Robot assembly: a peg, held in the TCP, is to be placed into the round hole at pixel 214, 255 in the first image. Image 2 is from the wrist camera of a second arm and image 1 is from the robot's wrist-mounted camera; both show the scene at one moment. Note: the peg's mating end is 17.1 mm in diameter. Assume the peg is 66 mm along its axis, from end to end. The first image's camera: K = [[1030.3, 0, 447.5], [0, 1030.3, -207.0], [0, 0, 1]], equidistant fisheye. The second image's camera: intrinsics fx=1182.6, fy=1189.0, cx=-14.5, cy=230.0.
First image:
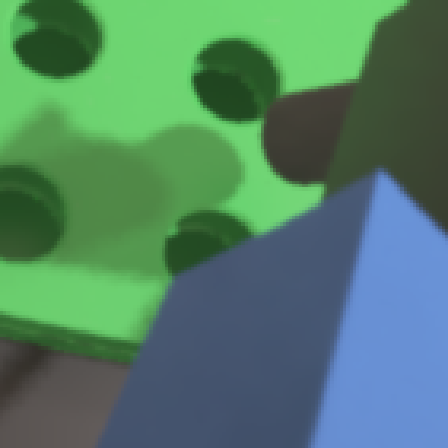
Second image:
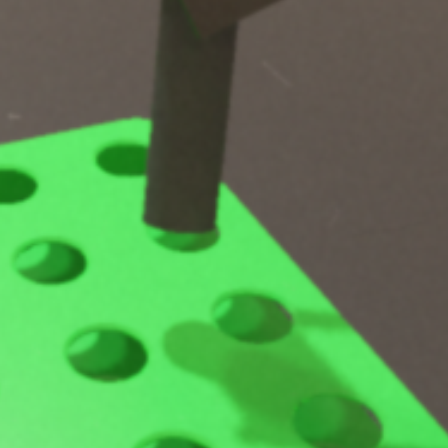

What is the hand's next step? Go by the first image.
Tilt the peg's back end 17° to the left and 11° toward the top of the picture, pivoting on its leading end. Shift the peg 9 mm to the left and 17 mm toward the bottom of the picture. Then push it straight in.
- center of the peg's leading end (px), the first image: [302, 138]
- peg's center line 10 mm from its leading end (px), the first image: [333, 134]
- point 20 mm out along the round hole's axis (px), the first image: [237, 231]
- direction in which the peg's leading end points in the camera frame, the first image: [-0.64, 0.33, 0.69]
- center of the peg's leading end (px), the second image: [178, 223]
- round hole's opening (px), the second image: [253, 315]
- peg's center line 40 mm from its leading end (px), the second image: [195, 47]
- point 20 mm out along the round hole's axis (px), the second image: [261, 247]
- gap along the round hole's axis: 26 mm
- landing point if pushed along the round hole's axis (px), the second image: [173, 310]
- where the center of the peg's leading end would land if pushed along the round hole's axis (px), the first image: [264, 179]

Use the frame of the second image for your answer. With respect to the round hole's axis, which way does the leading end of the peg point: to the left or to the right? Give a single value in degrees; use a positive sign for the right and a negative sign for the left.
-1
